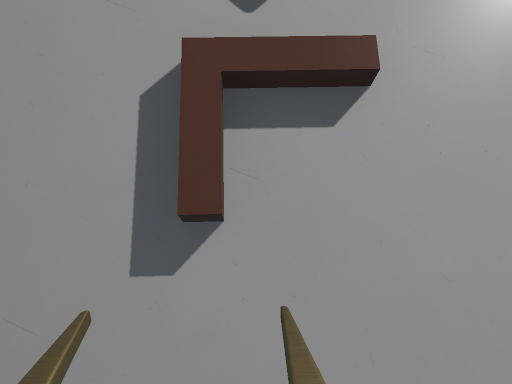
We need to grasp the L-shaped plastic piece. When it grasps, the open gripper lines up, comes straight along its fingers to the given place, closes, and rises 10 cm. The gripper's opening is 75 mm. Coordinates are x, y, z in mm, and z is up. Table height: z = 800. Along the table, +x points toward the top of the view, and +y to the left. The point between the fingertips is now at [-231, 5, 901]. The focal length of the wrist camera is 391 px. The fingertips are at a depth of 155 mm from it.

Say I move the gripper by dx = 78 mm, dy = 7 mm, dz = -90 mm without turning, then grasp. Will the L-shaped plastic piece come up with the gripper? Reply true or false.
true

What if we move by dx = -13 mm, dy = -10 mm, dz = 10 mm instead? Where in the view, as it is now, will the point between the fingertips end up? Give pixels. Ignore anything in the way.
[206, 351]

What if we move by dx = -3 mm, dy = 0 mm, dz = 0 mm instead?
[185, 321]
